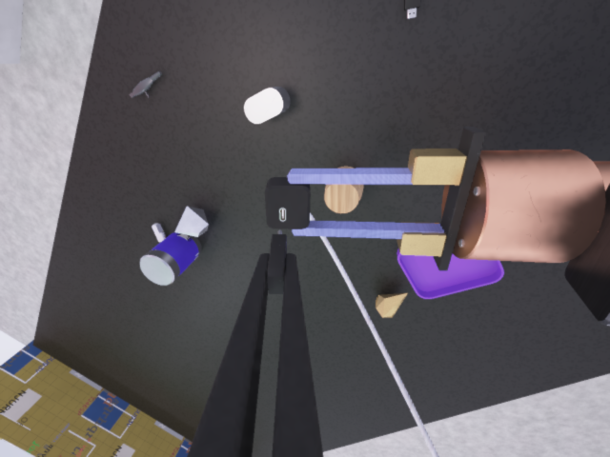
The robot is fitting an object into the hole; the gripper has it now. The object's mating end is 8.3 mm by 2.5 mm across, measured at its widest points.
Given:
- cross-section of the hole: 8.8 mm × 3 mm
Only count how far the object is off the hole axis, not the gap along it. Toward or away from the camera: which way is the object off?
Away from the camera
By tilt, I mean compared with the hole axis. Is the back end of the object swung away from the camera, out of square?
Yes
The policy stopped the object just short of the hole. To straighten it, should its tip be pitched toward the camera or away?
Its tip should be pitched away from the camera.
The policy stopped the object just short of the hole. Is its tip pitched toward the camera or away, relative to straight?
Its tip is pitched toward the camera.
